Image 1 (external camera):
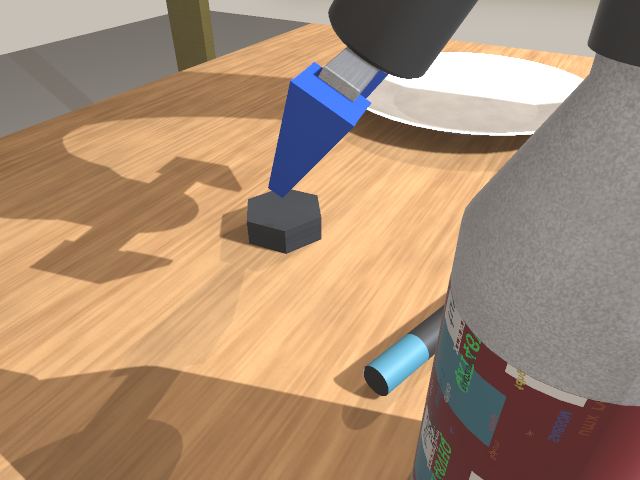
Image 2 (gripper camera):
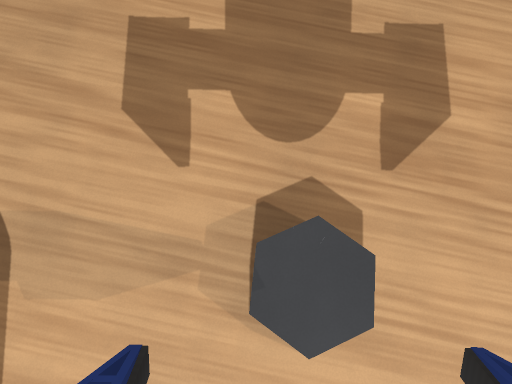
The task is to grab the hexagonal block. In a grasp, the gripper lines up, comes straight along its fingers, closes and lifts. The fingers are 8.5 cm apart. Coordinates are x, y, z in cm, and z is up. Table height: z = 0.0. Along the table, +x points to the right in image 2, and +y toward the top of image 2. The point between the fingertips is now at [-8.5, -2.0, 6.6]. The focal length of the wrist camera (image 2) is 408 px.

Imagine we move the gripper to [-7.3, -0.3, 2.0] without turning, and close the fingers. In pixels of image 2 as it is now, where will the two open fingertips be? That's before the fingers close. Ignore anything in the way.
[208, 296] and [425, 298]

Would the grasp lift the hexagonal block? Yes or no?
No
